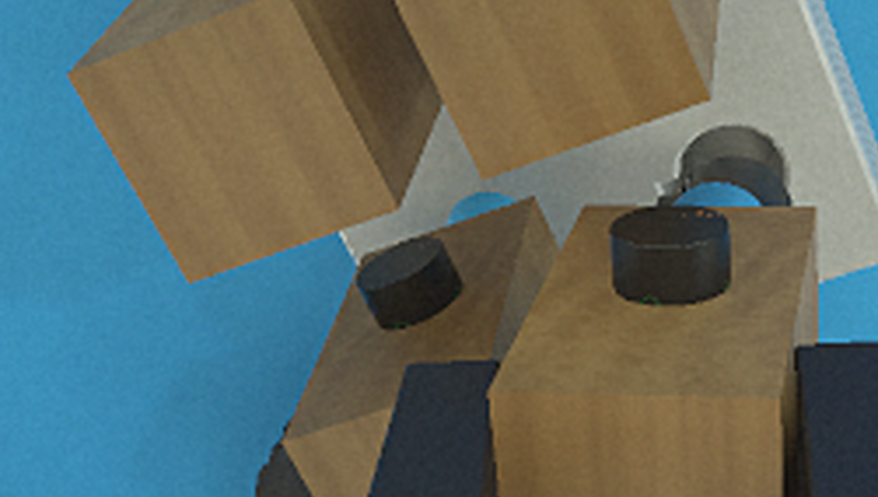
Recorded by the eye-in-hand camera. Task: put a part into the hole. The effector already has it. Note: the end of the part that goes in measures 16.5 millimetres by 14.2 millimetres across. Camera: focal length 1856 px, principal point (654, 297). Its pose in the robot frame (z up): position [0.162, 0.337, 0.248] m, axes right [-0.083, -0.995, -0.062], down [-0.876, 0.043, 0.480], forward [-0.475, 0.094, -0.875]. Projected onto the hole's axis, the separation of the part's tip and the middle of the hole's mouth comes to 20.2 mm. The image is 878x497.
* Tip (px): (735, 208)
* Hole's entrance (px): (731, 176)
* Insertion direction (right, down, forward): [0.06, -0.48, 0.87]
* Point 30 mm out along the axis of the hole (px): (725, 282)
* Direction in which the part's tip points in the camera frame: [0.15, -0.40, 0.91]
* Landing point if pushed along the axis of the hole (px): (739, 141)
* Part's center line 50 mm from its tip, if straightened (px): (724, 427)

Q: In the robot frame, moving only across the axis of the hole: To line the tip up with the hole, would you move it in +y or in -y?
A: +y

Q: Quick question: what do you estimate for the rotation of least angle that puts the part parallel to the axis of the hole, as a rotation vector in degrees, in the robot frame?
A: [4, -5, 0]

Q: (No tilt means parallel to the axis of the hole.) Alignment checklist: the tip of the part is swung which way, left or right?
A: right

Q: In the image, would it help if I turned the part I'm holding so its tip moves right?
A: No

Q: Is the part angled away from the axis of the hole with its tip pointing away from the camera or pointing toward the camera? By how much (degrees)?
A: Away, 5°

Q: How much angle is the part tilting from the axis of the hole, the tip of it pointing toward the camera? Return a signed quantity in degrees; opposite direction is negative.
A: -5

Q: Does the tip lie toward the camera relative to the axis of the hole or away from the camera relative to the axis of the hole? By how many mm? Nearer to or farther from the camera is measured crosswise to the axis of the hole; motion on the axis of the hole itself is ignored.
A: Toward, 5.2 mm

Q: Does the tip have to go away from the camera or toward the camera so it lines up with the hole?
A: Away

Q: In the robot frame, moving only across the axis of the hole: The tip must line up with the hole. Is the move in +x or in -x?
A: -x

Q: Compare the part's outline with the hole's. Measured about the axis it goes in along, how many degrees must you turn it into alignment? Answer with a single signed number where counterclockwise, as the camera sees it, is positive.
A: +19 degrees

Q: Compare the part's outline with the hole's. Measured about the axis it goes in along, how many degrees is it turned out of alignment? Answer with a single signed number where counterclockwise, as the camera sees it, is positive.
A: -19 degrees
